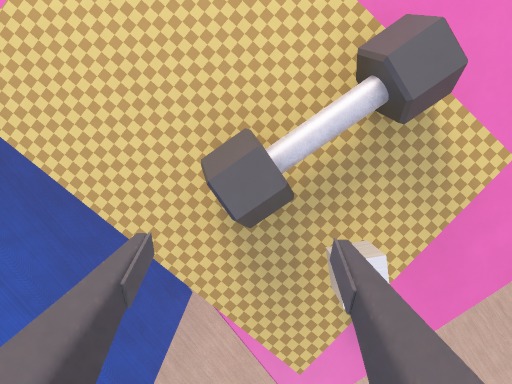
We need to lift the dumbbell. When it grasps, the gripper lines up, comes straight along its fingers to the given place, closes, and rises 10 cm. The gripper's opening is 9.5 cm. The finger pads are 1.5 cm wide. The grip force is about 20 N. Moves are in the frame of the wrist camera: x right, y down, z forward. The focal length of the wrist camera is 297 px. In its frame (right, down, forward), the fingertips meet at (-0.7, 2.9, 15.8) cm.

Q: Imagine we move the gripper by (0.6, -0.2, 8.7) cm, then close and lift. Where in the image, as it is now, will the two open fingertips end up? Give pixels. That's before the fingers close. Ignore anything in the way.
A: (197, 223) and (312, 226)

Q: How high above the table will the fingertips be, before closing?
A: 3.2 cm

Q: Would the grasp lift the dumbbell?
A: No.

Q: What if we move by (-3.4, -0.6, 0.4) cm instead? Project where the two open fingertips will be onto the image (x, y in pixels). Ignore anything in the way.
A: (93, 230) and (267, 235)

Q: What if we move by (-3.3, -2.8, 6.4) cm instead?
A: (139, 191) and (266, 195)

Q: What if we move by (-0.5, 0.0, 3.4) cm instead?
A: (163, 234) and (310, 238)

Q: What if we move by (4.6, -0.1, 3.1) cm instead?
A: (242, 233) and (391, 238)

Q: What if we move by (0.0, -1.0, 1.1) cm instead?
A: (159, 223) and (326, 228)

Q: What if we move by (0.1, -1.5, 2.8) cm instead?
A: (170, 211) and (321, 216)

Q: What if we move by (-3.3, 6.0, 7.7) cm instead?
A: (145, 301) and (265, 305)

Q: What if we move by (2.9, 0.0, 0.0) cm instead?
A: (208, 243) and (386, 248)
